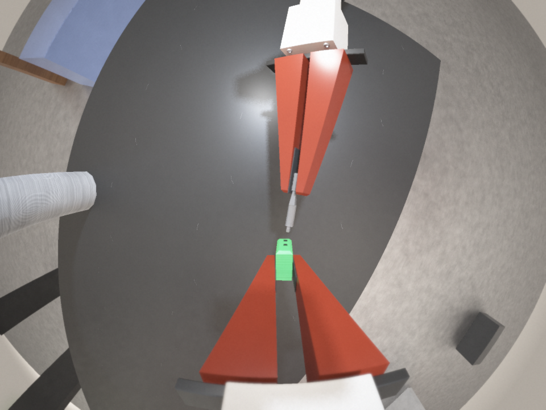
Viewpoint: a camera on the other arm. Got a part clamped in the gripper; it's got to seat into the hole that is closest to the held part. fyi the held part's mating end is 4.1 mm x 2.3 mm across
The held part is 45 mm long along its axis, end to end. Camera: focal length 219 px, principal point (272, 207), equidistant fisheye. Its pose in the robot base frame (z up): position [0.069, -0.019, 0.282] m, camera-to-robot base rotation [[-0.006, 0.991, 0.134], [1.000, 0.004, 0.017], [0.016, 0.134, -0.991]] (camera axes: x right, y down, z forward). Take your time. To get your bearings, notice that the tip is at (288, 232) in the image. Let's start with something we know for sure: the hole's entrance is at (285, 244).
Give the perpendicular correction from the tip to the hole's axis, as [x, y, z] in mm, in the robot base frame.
[0.0, -1.6, -2.0]
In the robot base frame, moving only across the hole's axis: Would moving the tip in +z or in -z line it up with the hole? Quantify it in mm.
Hard to tell from this view: probably between 5 mm -z and 6 mm +z. I'd look again from closer, or from another side.
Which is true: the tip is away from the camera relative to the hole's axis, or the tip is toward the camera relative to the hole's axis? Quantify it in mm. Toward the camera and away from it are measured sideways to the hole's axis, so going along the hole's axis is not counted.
Unclear from this view: probably between 10 mm toward and 2 mm away. I'd look again from closer, or from another side.
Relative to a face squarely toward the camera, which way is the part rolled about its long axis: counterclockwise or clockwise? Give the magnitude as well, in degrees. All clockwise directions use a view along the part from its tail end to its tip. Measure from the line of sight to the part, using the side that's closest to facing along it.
Unclear from this view: probably between 55° clockwise and 33° counterclockwise. I'd look again from closer, or from another side.
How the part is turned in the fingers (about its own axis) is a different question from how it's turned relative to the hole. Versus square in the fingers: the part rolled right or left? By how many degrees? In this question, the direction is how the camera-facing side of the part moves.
Hard to tell from this view: somewhere between 15° left and 73° right. I'd look again from closer, or from another side.
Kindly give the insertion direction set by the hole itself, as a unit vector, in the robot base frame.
[1.00, 0.00, -0.01]
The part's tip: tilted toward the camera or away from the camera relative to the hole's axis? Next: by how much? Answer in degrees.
Toward, 5°
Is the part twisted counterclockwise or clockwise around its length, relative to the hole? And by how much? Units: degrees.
Hard to tell from this view: probably between 68° clockwise and 20° counterclockwise. I'd look again from closer, or from another side.
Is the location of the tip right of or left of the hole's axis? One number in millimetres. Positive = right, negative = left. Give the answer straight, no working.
2
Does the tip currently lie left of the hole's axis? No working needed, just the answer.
No
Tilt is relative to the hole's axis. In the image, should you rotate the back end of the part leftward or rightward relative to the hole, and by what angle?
Leftward, 9°
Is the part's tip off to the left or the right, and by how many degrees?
The left, 9°
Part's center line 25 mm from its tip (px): (293, 200)
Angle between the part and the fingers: 0°
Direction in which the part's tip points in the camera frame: [-0.16, 0.99, 0.06]
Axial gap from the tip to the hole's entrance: 11 mm
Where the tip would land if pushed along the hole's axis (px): (287, 245)
